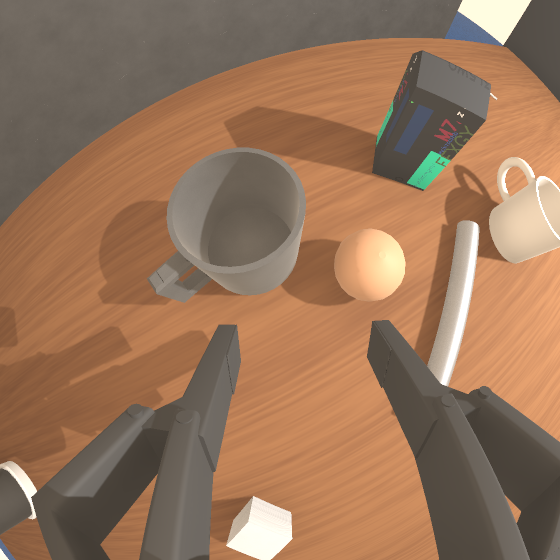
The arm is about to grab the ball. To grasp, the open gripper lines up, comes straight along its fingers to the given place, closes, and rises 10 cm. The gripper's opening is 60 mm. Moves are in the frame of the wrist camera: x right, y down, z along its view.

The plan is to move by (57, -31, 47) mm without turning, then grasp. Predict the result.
It slips out of the fingers as they lift.

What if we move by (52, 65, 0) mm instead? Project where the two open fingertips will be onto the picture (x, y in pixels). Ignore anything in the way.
(342, 455) and (439, 437)

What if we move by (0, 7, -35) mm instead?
(224, 387) and (399, 379)

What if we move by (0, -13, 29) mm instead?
(246, 308) and (353, 305)

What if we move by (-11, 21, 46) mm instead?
(233, 357) and (327, 356)

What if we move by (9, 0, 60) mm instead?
(265, 322) and (353, 320)

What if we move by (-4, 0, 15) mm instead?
(236, 336) and (353, 333)

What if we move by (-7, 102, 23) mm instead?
(242, 478) and (332, 476)

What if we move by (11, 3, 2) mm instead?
(263, 349) and (388, 343)
